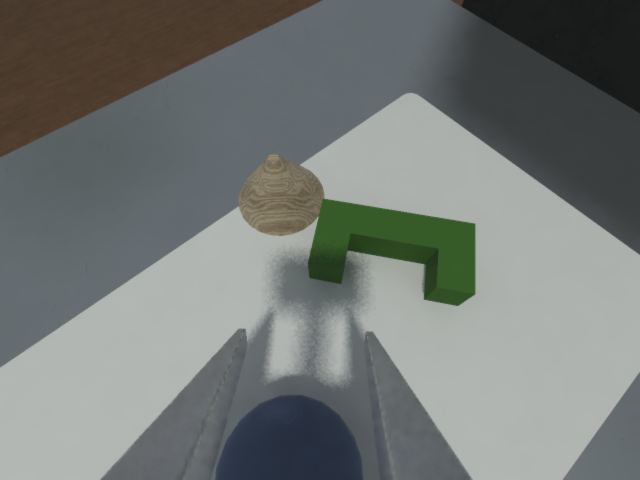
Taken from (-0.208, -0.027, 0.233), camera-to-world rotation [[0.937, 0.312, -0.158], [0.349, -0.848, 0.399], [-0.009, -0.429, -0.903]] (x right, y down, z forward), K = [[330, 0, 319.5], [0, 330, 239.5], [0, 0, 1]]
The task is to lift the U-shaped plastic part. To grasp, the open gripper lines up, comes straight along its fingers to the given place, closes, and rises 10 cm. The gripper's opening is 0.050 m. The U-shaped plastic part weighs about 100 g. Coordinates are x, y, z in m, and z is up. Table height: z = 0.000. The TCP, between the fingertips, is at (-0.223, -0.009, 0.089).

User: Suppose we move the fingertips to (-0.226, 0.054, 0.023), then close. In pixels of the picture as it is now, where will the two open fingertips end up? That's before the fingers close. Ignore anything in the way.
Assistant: (303, 261) and (376, 263)

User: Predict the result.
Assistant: It's held firmly, and lifts cleanly.
